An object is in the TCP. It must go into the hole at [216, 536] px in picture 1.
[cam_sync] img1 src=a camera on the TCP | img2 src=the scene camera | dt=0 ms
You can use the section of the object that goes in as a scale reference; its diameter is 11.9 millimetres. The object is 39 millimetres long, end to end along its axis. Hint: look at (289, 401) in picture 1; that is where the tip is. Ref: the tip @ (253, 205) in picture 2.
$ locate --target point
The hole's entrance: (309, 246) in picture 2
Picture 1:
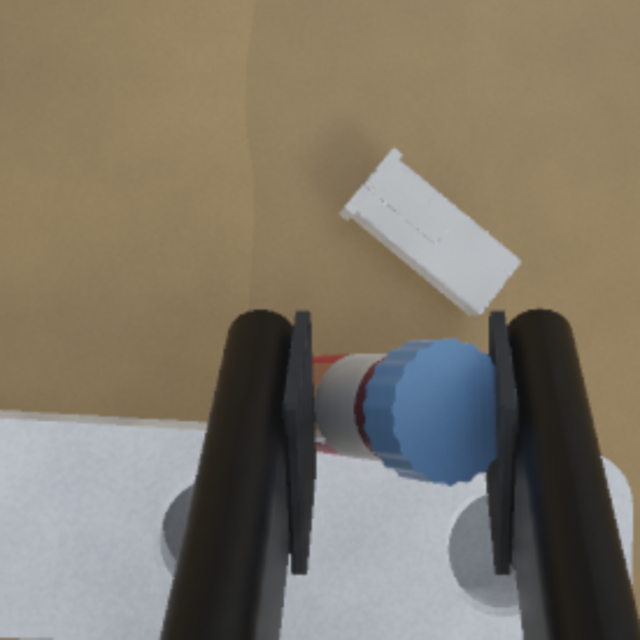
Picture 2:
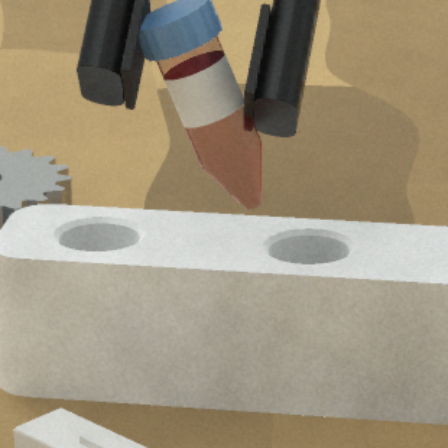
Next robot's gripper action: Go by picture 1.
Tilt the object's back end 22 degrees left, pivoting on its tip. Shift the object 8.7 mm left and 18.8 mm down in the image. Then slide it straight in.
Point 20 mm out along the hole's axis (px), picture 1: (218, 558)
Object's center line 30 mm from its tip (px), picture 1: (406, 408)
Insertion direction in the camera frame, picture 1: [-0.15, 0.23, 0.96]
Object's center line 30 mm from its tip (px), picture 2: (191, 59)
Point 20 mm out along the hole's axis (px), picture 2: (309, 149)
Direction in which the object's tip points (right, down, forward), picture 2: [0.36, 0.87, 0.33]
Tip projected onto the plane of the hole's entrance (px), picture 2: (254, 283)
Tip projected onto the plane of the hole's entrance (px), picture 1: (281, 398)
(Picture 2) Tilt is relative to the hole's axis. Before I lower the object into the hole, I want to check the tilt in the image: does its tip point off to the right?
Yes
